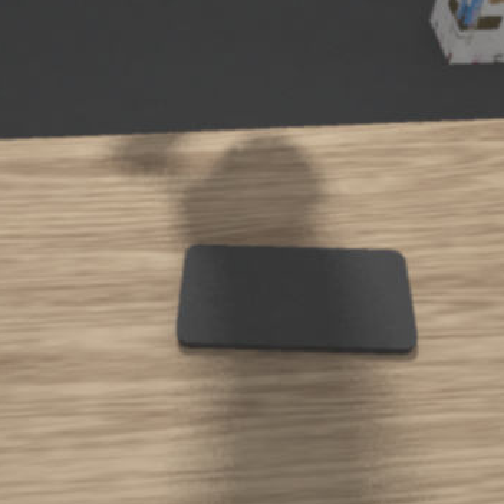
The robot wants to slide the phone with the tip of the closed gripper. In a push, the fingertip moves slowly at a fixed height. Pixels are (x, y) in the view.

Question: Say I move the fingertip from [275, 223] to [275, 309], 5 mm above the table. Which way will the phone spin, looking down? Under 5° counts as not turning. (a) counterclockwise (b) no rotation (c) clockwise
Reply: a

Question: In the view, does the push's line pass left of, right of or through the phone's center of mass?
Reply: Left of it
